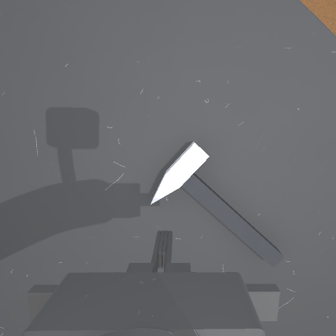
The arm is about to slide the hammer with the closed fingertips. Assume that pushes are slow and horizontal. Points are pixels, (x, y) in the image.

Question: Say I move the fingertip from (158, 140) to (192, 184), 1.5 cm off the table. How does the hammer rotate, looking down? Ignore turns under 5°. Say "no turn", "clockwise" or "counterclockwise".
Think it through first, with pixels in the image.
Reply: In the image, it goes mostly down.
The center of mass is at (186, 176).
The push's line passes through the center of mass.
Pushing down, through the center of mass, slides it with almost no turn.
Answer: no turn
